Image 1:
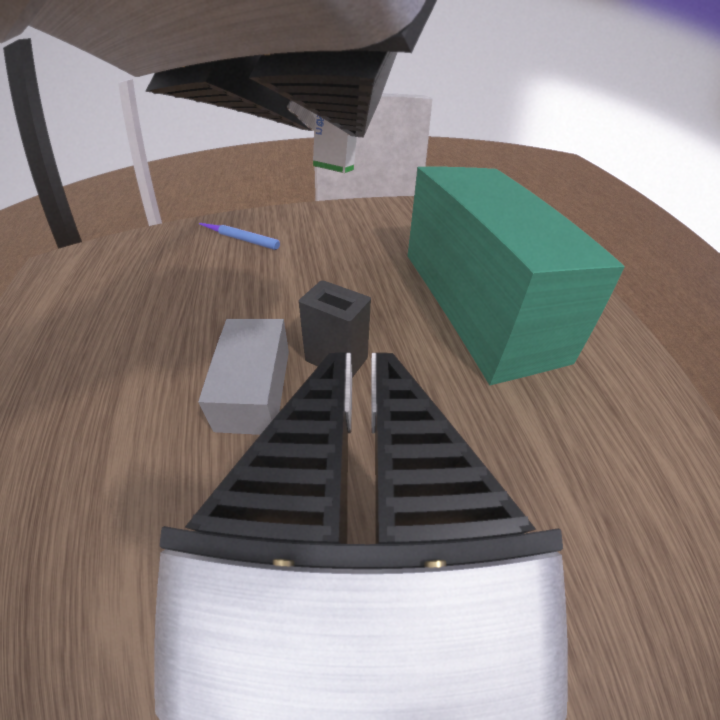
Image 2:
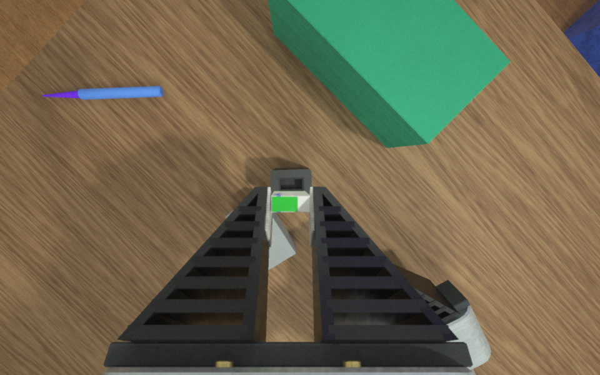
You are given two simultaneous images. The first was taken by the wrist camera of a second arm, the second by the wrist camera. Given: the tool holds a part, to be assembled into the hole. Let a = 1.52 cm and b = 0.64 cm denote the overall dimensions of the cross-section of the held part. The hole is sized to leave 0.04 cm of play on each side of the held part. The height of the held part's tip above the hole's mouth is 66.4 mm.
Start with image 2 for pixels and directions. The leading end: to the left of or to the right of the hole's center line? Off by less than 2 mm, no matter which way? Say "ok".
ok

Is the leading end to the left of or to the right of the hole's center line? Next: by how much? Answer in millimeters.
0.0 mm

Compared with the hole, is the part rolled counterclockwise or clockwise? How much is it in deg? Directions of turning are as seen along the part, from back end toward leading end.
2° clockwise

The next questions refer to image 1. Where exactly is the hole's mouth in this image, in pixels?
[334, 299]

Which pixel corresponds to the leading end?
[333, 168]

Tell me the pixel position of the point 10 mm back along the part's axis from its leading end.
[334, 144]

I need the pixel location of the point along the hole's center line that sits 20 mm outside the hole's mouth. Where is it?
[334, 264]

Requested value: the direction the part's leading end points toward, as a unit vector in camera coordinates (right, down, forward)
[-0.10, 0.72, 0.69]

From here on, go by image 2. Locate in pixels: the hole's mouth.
[291, 184]

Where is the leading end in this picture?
[289, 197]

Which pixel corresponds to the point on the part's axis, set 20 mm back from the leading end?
[290, 201]

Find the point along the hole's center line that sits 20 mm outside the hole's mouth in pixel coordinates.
[290, 187]

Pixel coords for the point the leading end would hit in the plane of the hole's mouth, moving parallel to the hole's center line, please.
[291, 184]

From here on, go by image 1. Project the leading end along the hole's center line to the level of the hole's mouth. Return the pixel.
[334, 299]
